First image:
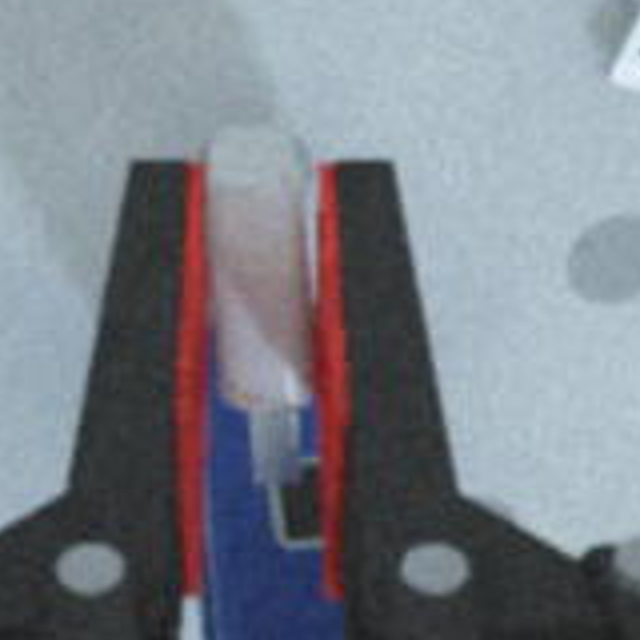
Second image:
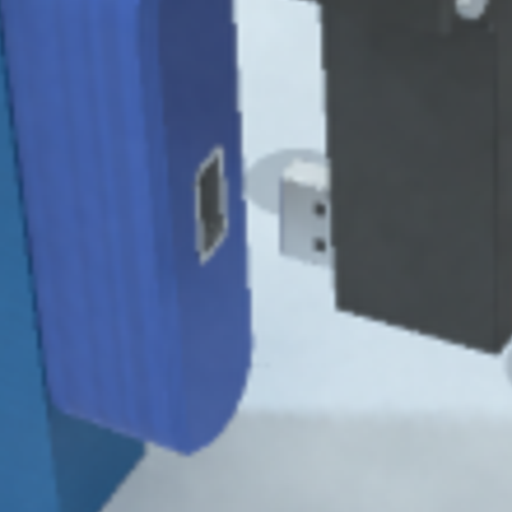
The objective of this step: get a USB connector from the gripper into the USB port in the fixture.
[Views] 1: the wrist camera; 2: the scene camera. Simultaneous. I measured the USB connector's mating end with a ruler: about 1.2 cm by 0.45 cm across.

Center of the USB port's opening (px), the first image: (303, 501)
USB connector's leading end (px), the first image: (277, 448)
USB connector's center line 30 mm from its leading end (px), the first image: (256, 224)
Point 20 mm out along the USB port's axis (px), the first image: (305, 366)
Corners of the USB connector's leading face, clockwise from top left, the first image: (257, 413), (297, 411), (299, 484), (257, 486)
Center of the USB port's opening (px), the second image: (210, 205)
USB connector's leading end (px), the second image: (286, 207)
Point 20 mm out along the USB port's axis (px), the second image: (349, 251)
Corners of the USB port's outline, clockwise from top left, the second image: (218, 152), (223, 232), (203, 256), (197, 176)
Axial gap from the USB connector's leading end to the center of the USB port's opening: 9.4 mm
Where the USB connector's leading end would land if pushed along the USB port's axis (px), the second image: (221, 185)
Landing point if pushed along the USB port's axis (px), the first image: (278, 508)

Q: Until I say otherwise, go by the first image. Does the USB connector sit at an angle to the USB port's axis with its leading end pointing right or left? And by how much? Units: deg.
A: Right, 4.0°

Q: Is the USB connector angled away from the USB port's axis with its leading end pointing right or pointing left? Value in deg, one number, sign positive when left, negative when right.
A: -4.0

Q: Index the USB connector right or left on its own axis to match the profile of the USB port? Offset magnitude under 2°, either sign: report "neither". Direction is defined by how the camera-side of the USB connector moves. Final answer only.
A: Right

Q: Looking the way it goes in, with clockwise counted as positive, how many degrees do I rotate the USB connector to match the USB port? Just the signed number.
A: -5.4

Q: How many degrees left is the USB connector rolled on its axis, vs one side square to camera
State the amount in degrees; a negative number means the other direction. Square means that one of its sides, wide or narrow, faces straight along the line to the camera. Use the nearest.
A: 3.2

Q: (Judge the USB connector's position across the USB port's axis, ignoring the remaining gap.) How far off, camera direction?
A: 1.3 mm too close to the camera.

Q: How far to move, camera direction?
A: 1.3 mm away from the camera.
